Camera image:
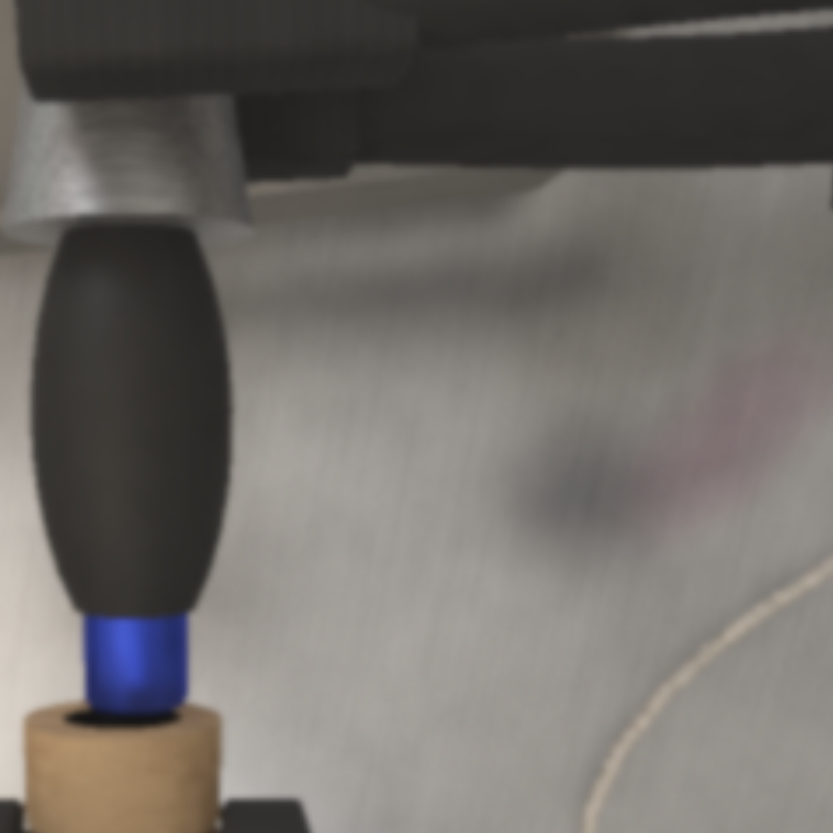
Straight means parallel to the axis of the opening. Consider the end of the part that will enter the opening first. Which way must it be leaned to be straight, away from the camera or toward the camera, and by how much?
Toward the camera, 4°

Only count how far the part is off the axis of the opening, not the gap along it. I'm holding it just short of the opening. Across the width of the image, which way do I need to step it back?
To the left.

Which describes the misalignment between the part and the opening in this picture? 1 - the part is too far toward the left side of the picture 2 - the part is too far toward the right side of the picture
2

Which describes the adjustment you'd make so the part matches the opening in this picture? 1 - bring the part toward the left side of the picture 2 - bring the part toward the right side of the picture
1
